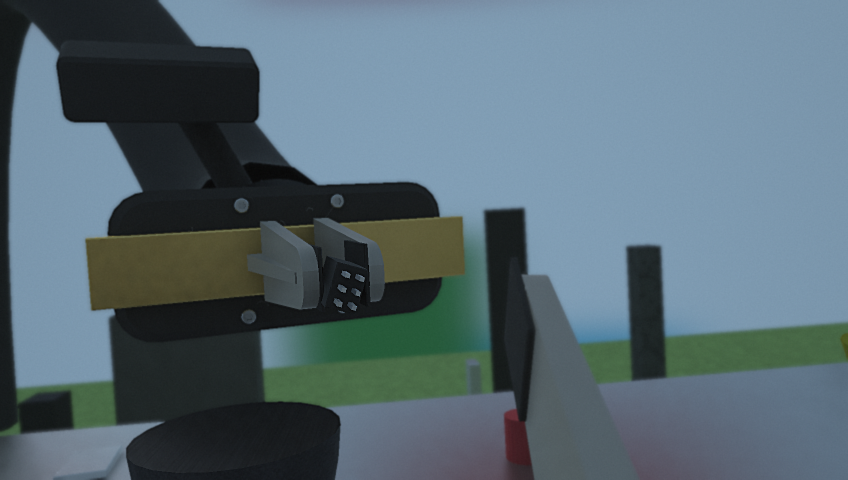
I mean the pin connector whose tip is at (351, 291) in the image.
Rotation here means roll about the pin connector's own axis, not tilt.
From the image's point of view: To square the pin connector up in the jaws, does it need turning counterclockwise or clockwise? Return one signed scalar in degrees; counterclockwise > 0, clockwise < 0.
19
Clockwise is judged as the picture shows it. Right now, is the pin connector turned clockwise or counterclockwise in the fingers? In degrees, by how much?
19° clockwise
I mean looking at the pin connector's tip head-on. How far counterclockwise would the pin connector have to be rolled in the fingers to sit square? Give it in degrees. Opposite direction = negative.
19
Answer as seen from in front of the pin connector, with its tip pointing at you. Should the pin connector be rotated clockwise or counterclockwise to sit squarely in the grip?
counterclockwise
